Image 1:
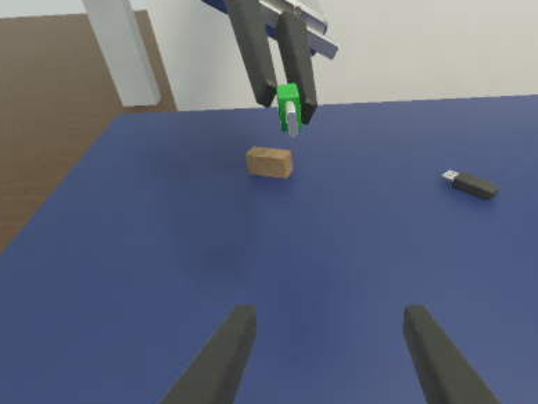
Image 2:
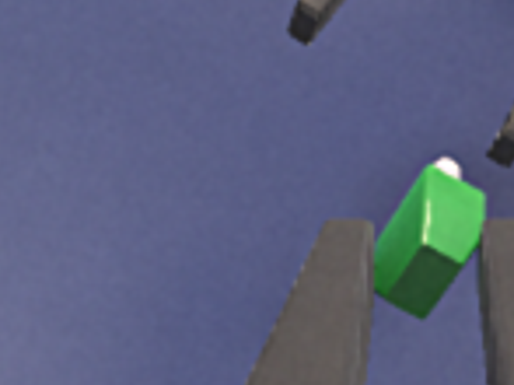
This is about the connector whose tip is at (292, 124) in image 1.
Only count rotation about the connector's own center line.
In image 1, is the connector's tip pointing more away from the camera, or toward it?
toward
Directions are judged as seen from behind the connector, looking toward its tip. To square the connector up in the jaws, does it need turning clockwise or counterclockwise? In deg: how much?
31 deg counterclockwise
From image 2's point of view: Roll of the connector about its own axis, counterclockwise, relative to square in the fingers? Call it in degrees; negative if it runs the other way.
-31
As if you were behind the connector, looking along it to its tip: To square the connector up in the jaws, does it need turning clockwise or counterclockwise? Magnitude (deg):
31 deg counterclockwise
